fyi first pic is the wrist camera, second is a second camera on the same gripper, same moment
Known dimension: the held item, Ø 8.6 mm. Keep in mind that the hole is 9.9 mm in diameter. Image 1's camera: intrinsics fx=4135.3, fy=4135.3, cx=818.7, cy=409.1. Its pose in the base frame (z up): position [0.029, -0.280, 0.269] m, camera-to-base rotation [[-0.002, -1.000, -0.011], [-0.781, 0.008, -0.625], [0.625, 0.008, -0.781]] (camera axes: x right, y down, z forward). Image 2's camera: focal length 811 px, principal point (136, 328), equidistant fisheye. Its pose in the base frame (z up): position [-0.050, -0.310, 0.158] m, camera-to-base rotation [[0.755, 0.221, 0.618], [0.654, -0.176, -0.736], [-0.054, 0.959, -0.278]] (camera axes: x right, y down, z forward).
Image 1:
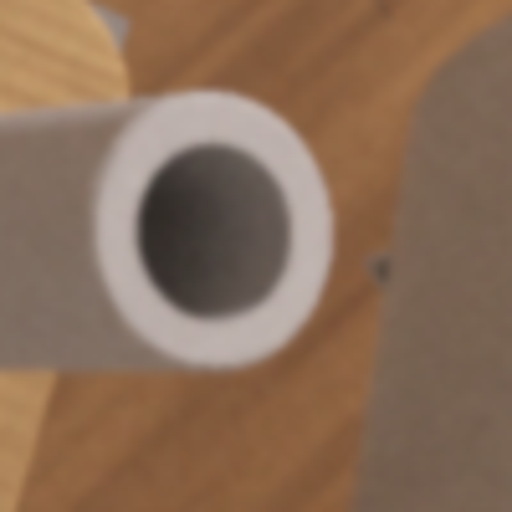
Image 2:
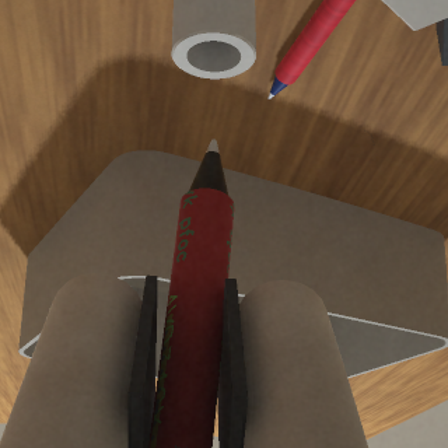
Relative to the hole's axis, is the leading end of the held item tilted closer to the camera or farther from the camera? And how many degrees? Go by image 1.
Farther, 6 degrees

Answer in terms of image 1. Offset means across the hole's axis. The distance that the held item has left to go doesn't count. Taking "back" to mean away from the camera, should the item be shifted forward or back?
back

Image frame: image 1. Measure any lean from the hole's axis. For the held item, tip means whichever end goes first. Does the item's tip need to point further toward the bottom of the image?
Yes
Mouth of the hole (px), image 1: (215, 232)
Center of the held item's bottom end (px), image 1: (371, 262)
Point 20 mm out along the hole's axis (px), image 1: (414, 221)
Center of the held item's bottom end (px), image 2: (214, 140)
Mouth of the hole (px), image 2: (213, 56)
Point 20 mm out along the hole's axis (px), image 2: (212, 151)
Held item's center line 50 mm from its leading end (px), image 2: (183, 421)
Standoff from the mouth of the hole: 20 mm
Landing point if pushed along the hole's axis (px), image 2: (215, 46)
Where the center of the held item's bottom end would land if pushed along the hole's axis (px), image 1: (177, 269)
